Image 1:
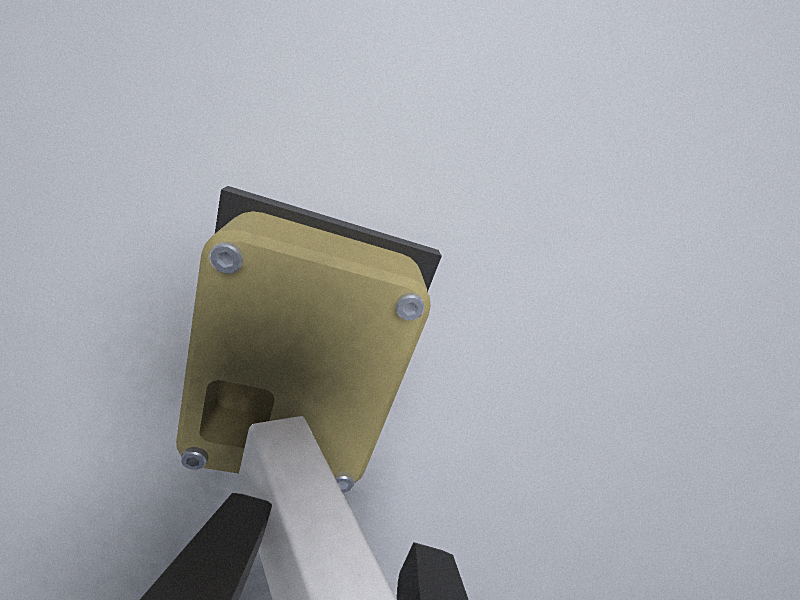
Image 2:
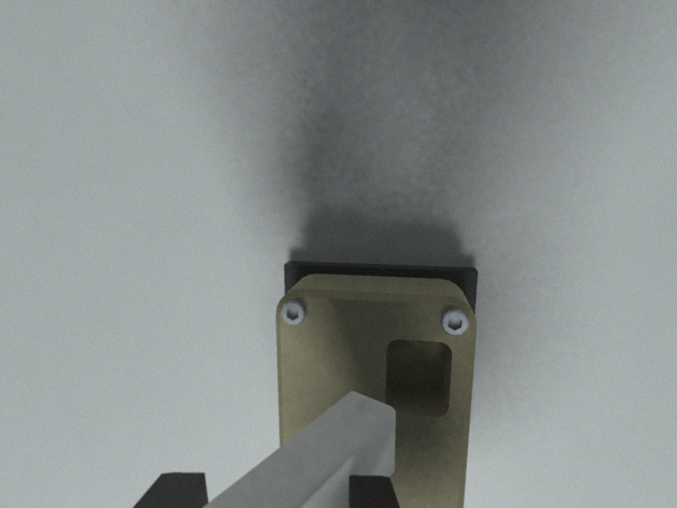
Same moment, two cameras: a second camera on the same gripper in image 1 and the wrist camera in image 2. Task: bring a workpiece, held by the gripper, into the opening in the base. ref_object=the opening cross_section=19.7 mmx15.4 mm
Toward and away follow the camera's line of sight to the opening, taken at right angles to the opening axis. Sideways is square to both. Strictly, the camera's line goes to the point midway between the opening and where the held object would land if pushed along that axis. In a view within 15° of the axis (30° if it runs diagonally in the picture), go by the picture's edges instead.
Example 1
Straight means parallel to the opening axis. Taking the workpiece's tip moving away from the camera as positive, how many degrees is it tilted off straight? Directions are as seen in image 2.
-2°
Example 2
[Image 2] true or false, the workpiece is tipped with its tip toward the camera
true
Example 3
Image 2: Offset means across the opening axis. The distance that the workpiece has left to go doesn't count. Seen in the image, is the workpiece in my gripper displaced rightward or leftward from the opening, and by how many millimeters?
Leftward, 10 mm
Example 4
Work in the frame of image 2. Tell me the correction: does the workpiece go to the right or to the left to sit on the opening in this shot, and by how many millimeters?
To the right, 10 millimeters
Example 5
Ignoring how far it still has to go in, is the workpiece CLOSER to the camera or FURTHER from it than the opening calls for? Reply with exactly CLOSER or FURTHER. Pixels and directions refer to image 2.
FURTHER
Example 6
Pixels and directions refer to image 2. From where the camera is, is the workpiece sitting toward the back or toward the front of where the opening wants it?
back
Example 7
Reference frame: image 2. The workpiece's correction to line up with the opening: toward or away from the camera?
Toward
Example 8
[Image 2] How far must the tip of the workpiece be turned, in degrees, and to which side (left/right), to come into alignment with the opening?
28 degrees, left
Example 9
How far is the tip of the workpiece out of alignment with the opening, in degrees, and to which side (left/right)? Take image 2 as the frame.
28 degrees, right
